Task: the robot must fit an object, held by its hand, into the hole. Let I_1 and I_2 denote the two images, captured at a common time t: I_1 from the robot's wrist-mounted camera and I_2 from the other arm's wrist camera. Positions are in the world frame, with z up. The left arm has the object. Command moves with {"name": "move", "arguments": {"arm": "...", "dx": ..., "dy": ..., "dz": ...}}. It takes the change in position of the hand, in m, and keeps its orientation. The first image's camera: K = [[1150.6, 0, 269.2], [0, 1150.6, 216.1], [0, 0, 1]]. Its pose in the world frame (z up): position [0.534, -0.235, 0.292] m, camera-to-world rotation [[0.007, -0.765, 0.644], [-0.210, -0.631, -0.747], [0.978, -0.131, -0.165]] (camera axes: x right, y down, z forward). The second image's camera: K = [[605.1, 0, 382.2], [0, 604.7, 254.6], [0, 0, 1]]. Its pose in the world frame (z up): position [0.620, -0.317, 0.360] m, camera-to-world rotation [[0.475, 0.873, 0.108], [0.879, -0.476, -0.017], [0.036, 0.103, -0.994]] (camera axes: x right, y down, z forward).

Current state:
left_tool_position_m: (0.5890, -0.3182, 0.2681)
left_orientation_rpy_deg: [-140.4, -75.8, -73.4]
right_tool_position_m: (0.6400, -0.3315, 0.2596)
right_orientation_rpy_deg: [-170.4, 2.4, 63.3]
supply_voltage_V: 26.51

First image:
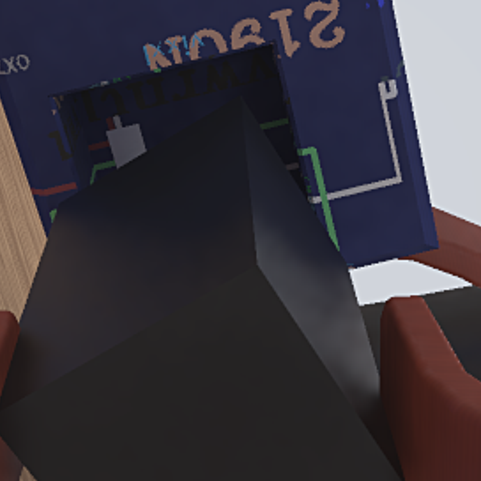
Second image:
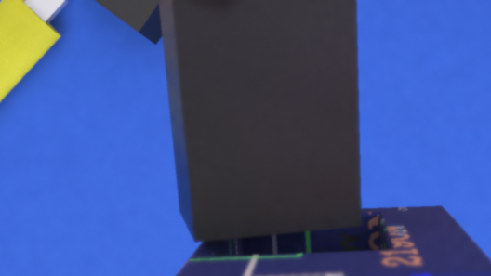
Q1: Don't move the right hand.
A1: {"name": "move", "arguments": {"arm": "right", "dx": 0.0000, "dy": 0.0000, "dz": 0.0000}}
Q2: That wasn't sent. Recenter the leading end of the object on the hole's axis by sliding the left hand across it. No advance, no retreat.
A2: {"name": "move", "arguments": {"arm": "left", "dx": 0.0029, "dy": 0.0058, "dz": -0.0003}}
